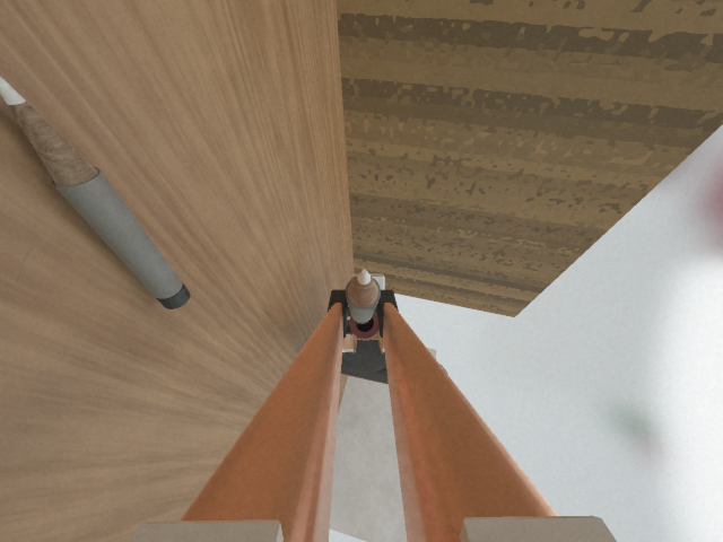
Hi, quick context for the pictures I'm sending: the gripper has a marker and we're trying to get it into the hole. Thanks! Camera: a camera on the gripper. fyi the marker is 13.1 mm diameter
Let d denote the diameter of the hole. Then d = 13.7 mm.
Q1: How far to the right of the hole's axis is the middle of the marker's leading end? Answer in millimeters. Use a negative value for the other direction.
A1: -1

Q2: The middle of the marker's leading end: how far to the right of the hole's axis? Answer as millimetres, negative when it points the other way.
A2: -1

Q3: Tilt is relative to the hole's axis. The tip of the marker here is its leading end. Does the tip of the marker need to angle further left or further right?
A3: Further right
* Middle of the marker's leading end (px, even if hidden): (361, 313)
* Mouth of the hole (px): (364, 322)
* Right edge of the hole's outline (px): (373, 322)
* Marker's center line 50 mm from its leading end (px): (362, 300)
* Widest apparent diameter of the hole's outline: 19 px
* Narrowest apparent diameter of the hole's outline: 18 px
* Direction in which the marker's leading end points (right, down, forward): [-0.01, 0.26, 0.97]
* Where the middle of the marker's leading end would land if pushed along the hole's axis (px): (363, 320)
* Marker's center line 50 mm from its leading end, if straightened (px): (357, 297)
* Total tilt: 3 degrees
